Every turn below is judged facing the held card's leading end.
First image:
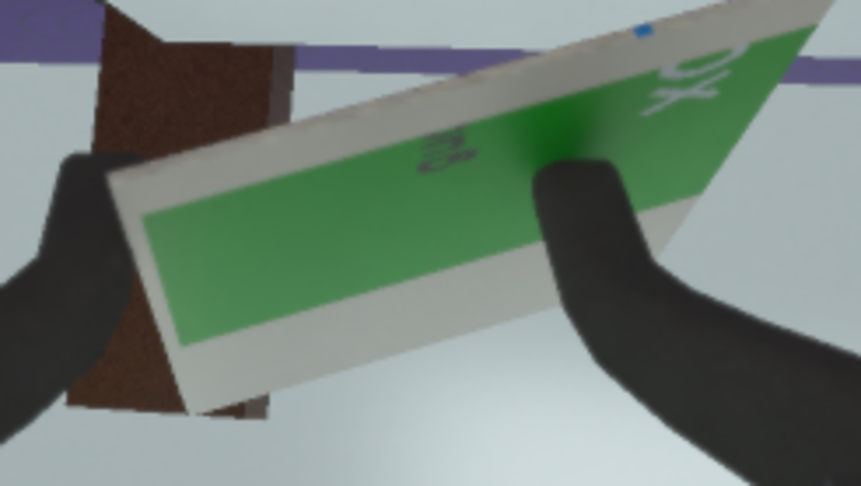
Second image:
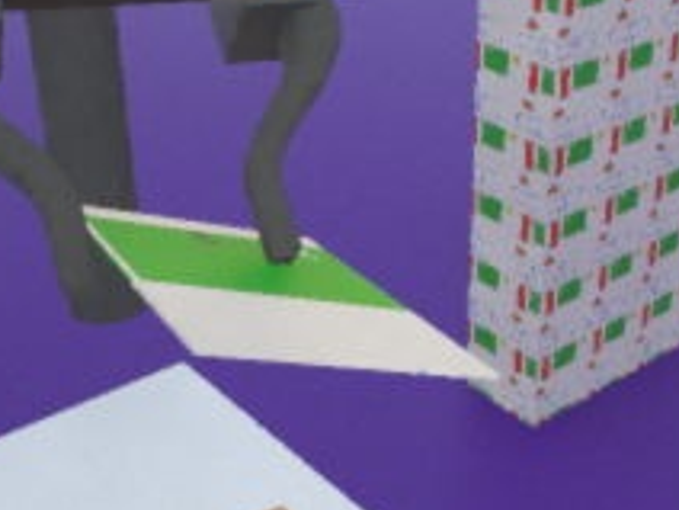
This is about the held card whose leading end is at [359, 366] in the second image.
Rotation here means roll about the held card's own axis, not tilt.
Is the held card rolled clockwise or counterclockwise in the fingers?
clockwise
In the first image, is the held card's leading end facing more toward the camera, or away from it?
away
